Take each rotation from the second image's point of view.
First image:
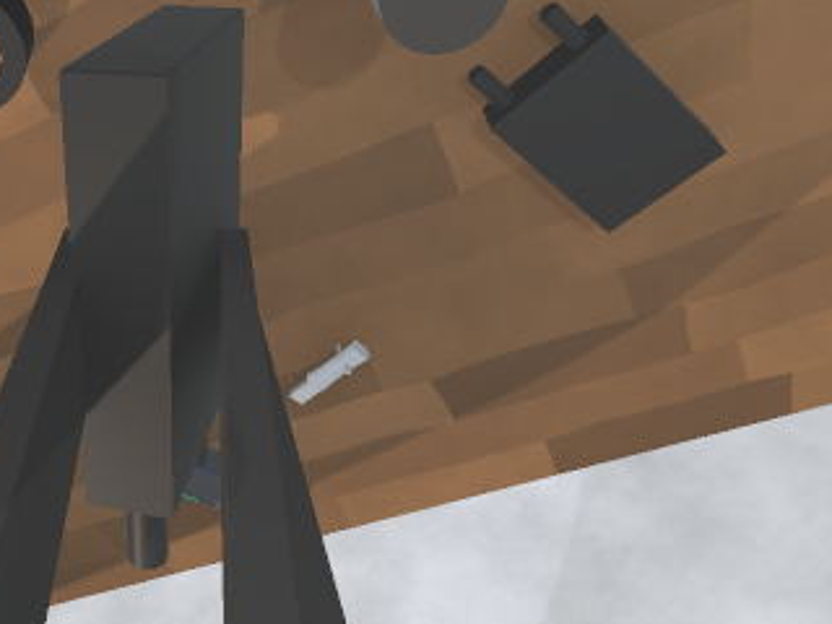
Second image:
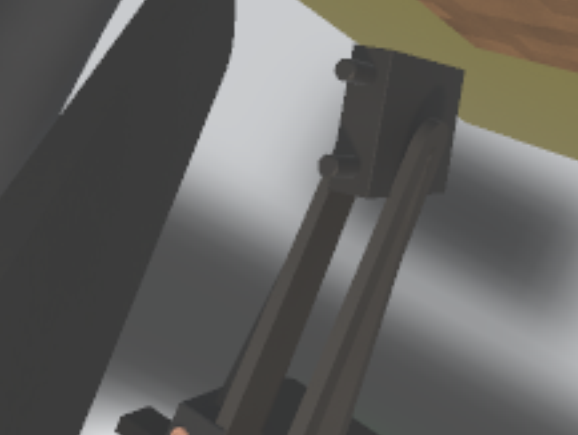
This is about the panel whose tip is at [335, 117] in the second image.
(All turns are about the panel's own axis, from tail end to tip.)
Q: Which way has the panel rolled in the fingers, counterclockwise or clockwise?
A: counterclockwise
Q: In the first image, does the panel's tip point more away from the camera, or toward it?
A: away
